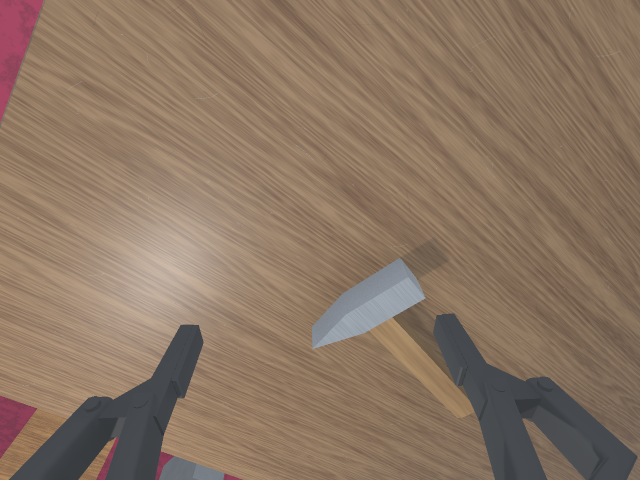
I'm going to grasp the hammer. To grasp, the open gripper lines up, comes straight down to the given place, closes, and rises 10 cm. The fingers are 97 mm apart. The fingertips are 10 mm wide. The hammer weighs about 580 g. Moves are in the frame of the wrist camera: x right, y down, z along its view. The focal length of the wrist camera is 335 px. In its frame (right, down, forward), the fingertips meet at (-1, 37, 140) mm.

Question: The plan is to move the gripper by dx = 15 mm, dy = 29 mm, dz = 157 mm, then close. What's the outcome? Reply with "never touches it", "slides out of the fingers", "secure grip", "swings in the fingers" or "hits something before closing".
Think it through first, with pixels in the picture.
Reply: Open fingertips: (281, 316) and (390, 311)
Their height above the table: 17 mm
Way in: a finger hits the hammer at (391, 318).
Answer: hits something before closing
